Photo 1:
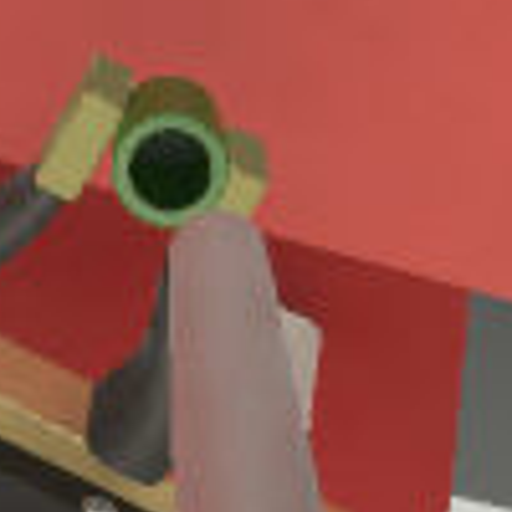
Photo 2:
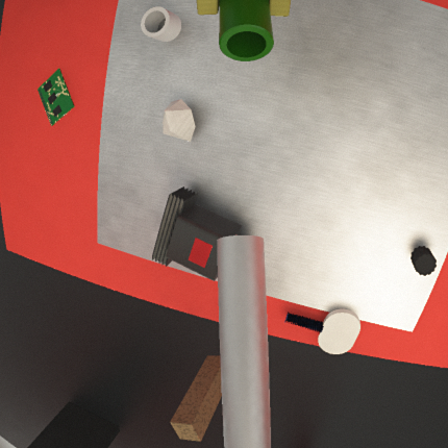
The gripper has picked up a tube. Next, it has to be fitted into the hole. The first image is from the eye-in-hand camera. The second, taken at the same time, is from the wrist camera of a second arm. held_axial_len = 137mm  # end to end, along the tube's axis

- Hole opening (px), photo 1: (170, 170)
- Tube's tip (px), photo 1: (217, 258)
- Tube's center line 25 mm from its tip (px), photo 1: (224, 318)
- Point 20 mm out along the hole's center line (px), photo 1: (171, 201)
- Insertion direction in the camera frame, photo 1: [-0.02, -0.21, 0.98]
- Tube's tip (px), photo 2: (240, 240)
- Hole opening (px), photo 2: (246, 44)
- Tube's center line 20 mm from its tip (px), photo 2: (243, 328)
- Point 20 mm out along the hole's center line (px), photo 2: (249, 99)
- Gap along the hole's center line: 56.0 mm
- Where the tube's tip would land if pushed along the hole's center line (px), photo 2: (234, 52)
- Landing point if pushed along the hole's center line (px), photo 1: (205, 161)
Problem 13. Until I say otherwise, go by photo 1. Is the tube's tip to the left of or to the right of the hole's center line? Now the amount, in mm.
Right, 4.7 mm
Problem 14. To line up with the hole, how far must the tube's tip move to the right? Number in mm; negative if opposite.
-4.7
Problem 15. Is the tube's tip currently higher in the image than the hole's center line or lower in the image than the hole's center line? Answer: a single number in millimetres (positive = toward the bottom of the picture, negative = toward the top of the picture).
-1.3
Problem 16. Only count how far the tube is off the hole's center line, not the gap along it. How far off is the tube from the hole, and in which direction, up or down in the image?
1.3 mm up
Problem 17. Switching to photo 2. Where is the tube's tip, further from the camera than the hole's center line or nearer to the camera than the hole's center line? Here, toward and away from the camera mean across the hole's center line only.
Further
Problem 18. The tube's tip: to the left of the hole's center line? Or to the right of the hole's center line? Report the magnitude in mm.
Left, 3.6 mm
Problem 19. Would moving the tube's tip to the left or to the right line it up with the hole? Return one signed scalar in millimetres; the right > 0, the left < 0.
3.6
